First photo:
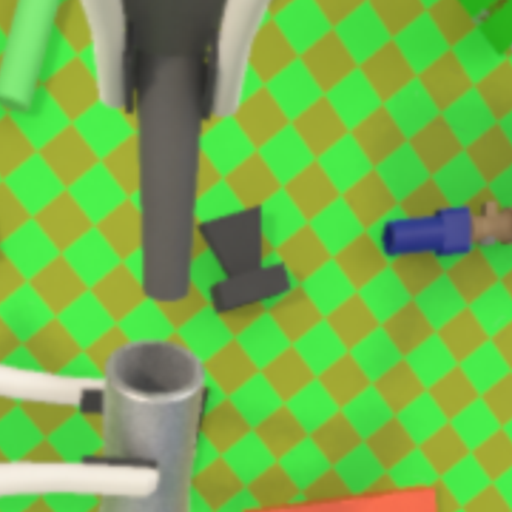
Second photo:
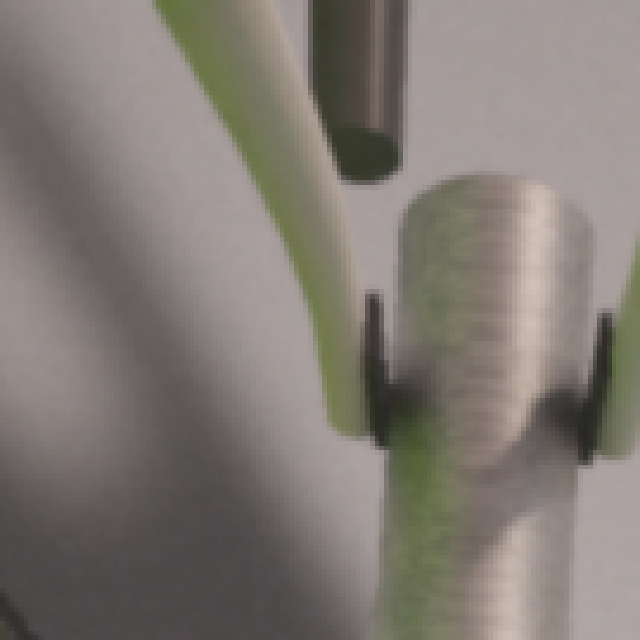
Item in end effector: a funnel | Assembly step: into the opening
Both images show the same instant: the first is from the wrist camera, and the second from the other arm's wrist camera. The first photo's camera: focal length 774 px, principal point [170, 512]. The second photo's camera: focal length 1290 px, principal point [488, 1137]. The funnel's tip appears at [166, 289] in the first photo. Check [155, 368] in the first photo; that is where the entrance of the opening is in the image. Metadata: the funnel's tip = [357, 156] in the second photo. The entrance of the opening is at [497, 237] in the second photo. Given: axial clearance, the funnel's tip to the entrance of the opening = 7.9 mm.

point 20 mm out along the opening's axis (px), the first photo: [162, 272]
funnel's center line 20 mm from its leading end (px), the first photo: [168, 185]
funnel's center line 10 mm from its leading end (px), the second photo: [358, 43]
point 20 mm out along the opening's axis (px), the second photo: [512, 16]
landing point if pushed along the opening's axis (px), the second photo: [352, 241]
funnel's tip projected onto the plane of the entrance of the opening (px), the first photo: [163, 324]
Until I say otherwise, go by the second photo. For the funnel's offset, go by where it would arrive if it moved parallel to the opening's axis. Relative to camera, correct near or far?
Near
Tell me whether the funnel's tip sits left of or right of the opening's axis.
left
